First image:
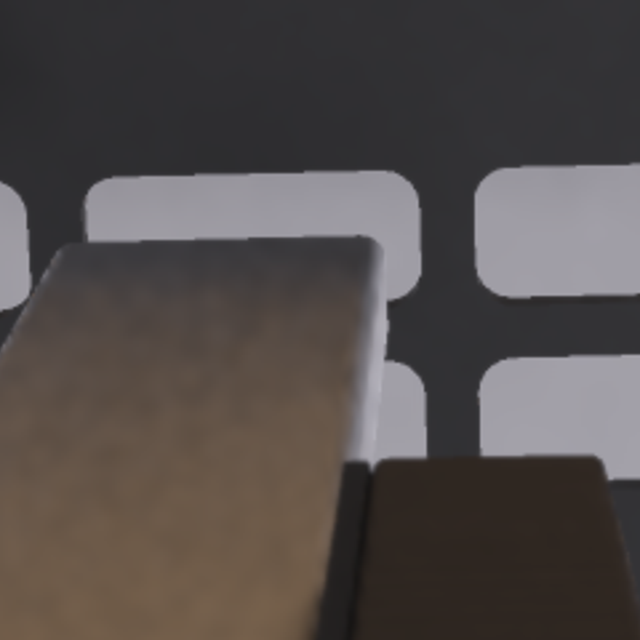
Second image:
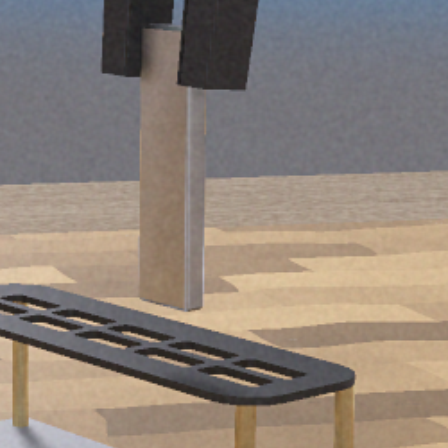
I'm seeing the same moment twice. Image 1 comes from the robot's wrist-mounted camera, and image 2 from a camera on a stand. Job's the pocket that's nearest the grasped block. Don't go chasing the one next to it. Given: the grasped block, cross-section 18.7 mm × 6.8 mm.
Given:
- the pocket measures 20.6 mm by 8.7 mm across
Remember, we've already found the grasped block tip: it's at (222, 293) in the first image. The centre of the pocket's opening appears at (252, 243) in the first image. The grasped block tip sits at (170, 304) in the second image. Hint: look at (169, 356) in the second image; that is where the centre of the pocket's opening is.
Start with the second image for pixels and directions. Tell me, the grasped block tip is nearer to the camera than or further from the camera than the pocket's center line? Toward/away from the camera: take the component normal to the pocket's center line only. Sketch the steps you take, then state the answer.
The second image: tip at (170, 304), pocket at (169, 356)
The first image: tip at (222, 293), pocket at (252, 243)
Let g be the gap along the axis, d the offset away from the second image's camera, and s the offset to the right in the second image
s ≈ 0.3 mm
In the second image it looks 13.3 mm out along the axis: 0.97 g + 0.24 d = 13.3
In the first image it looks -0.8 mm across the axis (right is positive): 0.91 d - 0.41 s = -0.8
Solving: g = 13.9 mm, d = -0.7 mm
Answer: nearer
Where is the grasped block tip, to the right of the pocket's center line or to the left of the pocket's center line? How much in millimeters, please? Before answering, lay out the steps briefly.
Tip at (170, 304), pocket at (169, 356)
Gap along the axis ≈ 13.9 mm
Pushed straight in, it lands at (170, 357)
Its miss has a component of 1.3 px to the right
Scale that way ≈ 3.88 px/mm
Offset = 1.3 / 3.88 = 0.3 mm
Answer: right, 0.3 mm
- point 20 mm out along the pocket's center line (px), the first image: (227, 323)
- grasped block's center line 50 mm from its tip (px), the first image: (128, 577)
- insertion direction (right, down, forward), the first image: [-0.03, -0.23, 0.97]
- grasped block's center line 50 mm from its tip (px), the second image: (172, 113)
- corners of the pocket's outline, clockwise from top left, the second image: (130, 351), (154, 346), (209, 362), (184, 367)
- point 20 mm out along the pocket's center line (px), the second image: (169, 281)
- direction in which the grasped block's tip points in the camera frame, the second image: [0.00, 1.00, 0.09]
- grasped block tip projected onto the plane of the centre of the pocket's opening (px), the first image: (239, 239)
